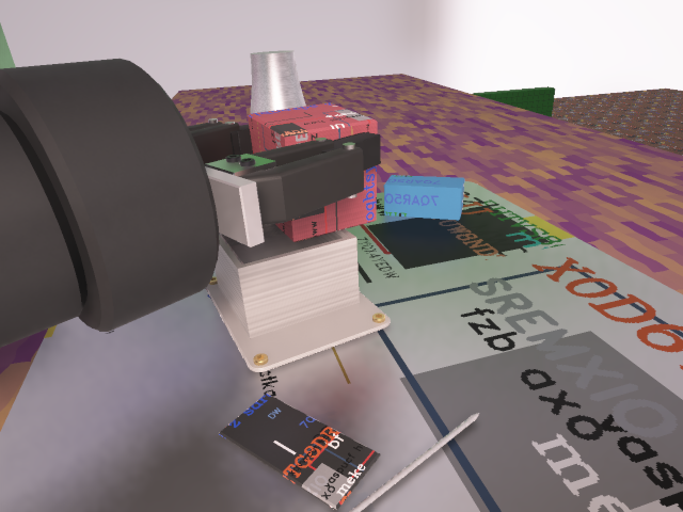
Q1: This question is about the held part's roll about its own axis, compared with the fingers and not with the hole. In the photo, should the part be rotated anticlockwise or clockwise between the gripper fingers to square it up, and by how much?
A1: It should be rotated 15.9° anticlockwise between the fingers.

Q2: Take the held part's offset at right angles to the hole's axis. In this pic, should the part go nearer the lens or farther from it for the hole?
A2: Nearer

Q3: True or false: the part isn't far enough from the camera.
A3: False

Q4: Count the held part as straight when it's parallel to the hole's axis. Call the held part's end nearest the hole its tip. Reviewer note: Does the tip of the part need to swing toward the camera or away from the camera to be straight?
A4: The tip needs to swing 3.2° toward the camera.

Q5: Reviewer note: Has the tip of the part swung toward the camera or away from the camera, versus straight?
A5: The tip has swung 3.2° away from the camera.

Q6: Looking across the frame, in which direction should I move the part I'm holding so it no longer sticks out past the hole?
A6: To the left.

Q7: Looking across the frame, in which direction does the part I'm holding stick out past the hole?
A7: To the right.
